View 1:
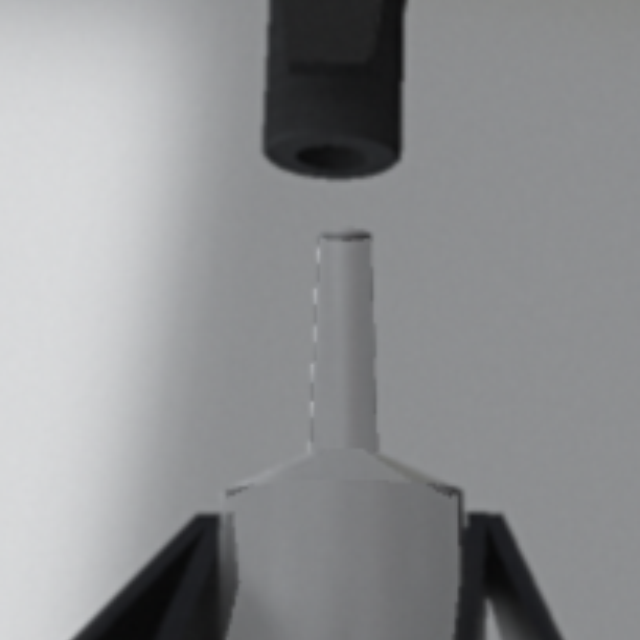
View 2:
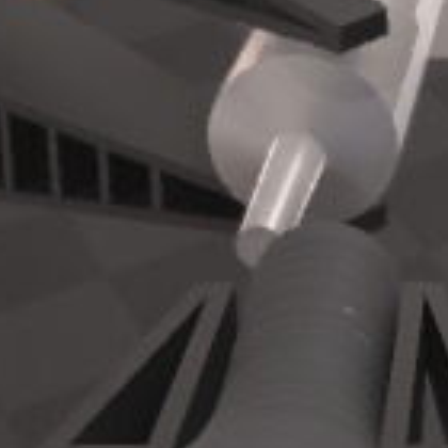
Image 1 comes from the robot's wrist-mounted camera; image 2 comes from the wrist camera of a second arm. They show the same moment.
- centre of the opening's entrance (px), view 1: (332, 158)
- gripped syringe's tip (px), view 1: (345, 234)
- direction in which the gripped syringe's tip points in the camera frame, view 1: [-0.02, -0.98, 0.22]
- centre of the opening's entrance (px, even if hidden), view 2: (327, 283)
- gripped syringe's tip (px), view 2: (260, 247)
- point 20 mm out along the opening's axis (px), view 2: (350, 164)
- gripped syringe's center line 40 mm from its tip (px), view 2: (337, 59)
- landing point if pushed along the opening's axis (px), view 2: (244, 304)
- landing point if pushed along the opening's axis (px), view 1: (348, 128)

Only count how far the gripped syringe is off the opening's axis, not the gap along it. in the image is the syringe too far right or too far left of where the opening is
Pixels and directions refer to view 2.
too far left

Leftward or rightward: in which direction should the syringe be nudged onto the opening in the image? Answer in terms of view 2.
Rightward

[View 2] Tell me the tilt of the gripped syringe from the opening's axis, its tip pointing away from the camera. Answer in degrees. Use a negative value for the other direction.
-0.2

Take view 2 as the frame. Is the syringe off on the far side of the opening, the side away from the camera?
Yes

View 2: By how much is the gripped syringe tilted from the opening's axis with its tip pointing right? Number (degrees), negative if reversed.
-3.7

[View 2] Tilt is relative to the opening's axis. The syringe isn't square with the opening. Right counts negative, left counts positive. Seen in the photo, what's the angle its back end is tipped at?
-3.7°

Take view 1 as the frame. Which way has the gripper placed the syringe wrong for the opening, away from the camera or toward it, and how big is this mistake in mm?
Toward the camera, 6.7 mm.

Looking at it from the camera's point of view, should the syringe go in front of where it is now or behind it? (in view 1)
behind

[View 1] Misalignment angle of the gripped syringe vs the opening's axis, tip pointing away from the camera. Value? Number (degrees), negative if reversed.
-3.4

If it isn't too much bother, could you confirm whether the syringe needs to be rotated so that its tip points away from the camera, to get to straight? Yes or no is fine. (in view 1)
Yes
